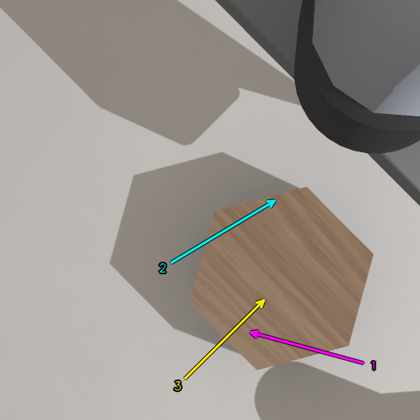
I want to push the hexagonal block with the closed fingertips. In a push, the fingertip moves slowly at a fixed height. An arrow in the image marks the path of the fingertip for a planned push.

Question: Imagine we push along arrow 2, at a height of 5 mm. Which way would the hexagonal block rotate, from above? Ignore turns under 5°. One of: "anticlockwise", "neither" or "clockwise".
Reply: clockwise
